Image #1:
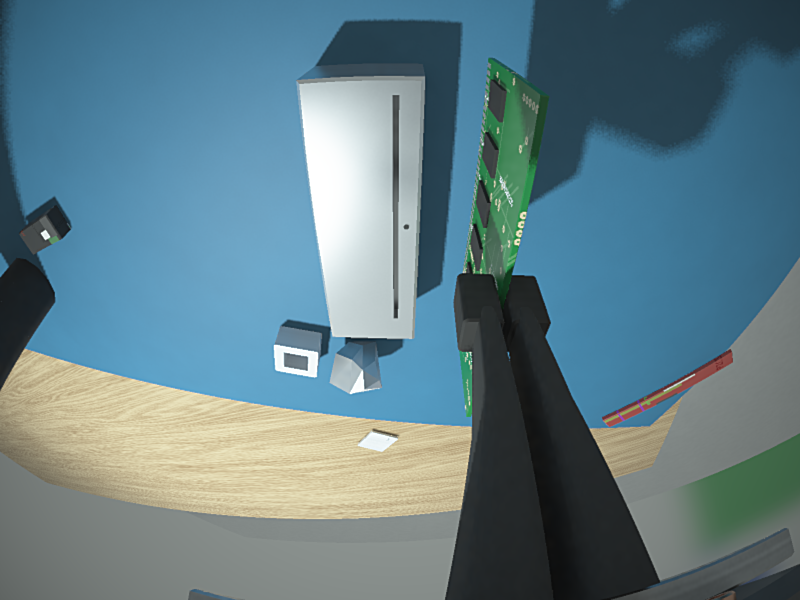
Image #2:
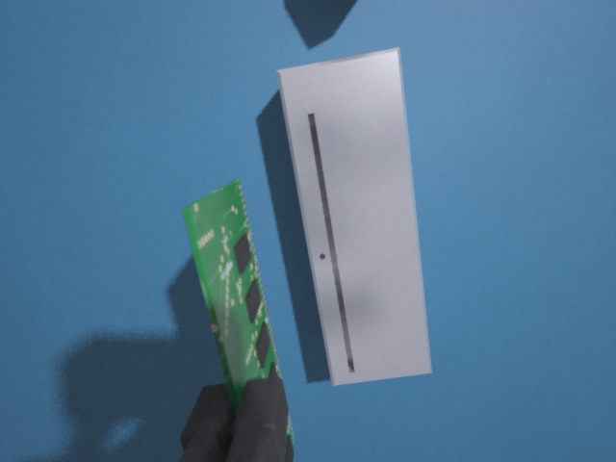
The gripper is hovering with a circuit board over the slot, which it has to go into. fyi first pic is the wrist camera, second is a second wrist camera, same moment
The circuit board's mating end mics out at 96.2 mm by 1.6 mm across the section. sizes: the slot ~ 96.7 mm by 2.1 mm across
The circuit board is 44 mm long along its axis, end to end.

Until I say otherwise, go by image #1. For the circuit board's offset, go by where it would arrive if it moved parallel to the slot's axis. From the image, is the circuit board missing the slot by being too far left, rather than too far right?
No
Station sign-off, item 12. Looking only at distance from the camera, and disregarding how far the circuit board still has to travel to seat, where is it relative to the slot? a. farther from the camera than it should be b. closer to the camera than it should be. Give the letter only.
b
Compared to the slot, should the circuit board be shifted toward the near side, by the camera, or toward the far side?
Toward the far side, 12.2 mm.
